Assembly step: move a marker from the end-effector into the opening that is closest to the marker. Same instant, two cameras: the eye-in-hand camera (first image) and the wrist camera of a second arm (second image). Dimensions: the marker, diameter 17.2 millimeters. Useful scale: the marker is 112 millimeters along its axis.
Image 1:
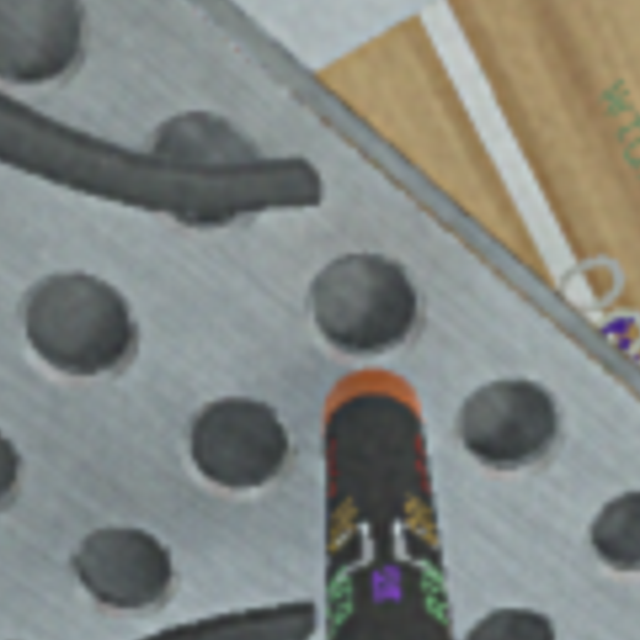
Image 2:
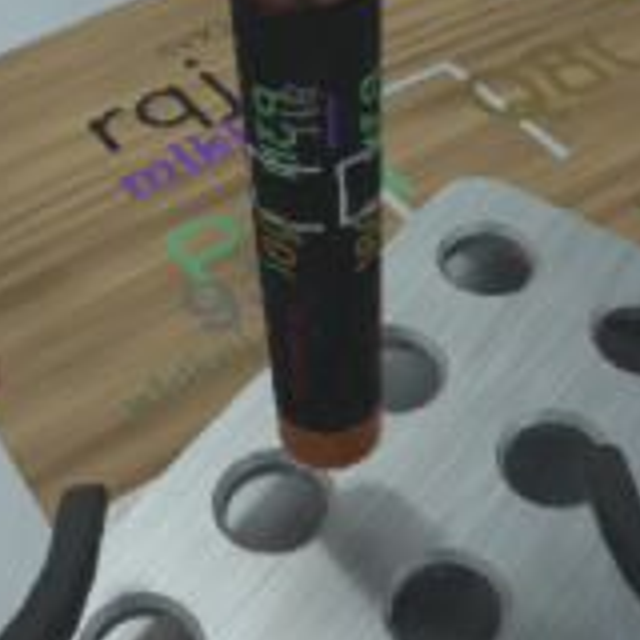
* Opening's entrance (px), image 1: (365, 312)
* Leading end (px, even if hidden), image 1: (372, 410)
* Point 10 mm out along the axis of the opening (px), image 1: (367, 333)
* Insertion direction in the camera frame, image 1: [-0.06, -0.56, 0.82]
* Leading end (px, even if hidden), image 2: (330, 430)
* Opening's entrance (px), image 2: (274, 500)
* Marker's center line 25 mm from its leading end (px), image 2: (324, 332)
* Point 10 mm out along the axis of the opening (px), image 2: (269, 469)
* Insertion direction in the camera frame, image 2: [0.01, 0.61, 0.79]
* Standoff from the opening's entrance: 0.0188 m
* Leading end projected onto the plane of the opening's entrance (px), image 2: (333, 492)
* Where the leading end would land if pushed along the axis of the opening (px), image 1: (368, 367)
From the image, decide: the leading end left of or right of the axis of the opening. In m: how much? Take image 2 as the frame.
0.0108 m right
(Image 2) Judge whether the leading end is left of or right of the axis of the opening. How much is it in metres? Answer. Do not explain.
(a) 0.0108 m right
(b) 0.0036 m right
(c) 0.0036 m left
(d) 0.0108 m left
a
